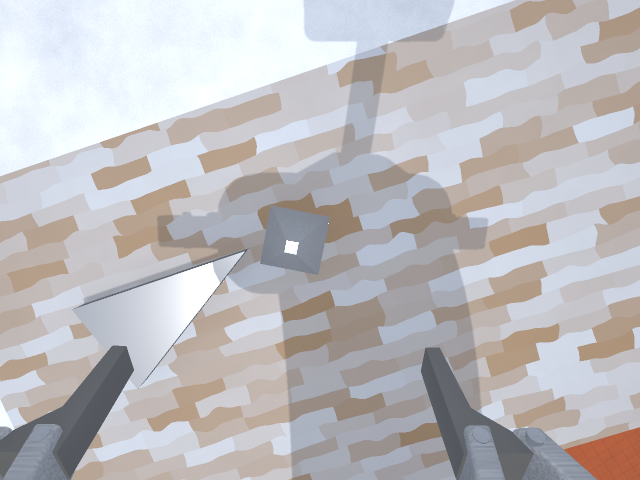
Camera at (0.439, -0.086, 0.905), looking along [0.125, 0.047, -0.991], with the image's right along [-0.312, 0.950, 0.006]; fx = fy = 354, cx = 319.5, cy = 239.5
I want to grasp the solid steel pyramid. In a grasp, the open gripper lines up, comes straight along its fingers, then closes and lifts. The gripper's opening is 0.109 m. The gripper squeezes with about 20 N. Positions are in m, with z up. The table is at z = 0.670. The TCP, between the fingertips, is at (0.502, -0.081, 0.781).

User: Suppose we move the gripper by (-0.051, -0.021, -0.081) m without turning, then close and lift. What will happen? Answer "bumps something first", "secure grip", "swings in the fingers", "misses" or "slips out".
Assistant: misses

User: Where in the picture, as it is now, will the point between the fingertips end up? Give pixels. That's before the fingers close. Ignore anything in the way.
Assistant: (283, 203)

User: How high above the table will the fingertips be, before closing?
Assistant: 0.030 m

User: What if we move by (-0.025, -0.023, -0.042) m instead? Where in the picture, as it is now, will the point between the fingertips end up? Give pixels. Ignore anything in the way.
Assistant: (257, 257)

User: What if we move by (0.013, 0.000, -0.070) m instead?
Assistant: (284, 322)

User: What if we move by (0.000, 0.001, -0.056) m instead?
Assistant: (290, 310)

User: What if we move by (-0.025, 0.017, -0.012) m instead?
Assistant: (339, 300)

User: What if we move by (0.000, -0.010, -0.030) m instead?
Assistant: (263, 322)

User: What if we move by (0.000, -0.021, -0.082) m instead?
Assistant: (258, 285)

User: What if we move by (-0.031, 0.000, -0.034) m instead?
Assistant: (305, 264)
